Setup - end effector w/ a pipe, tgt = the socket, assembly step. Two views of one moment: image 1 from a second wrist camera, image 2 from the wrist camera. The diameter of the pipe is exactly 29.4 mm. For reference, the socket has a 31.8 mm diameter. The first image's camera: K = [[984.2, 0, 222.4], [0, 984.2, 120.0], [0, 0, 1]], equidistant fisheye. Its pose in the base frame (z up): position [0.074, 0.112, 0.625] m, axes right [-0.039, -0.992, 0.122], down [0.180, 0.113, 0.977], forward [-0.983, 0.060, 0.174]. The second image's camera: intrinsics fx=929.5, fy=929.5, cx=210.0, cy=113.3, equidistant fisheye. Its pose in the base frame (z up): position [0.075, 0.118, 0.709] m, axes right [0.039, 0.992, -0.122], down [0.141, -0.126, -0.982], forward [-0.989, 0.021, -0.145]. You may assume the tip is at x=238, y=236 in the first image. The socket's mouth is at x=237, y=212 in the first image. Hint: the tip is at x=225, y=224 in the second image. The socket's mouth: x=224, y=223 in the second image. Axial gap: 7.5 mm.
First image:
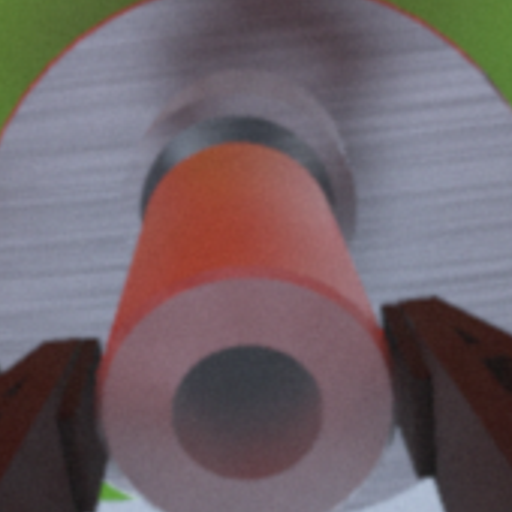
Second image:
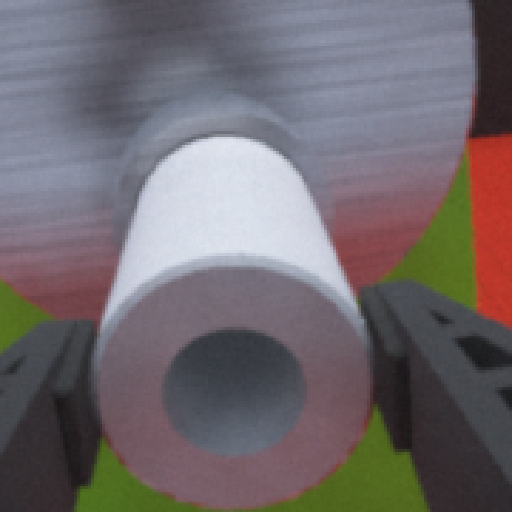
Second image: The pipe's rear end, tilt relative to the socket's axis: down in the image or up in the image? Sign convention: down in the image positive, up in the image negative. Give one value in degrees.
1
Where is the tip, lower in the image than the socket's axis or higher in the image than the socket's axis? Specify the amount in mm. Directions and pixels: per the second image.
higher, 1.8 mm
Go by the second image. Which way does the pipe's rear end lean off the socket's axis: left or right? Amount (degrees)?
left, 3°
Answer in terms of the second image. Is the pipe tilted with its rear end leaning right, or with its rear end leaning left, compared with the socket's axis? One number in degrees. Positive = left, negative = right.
3
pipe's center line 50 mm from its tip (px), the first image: x=245, y=365
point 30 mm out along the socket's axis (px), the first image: x=229, y=273
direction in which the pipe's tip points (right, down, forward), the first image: [0.00, -0.16, 0.99]
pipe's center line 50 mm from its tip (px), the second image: x=231, y=347
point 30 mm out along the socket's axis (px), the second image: x=238, y=277
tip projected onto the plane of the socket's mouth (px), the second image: x=222, y=213
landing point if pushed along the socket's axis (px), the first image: x=239, y=222
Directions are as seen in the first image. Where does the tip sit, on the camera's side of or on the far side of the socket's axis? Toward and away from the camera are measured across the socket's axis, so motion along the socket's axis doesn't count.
far side
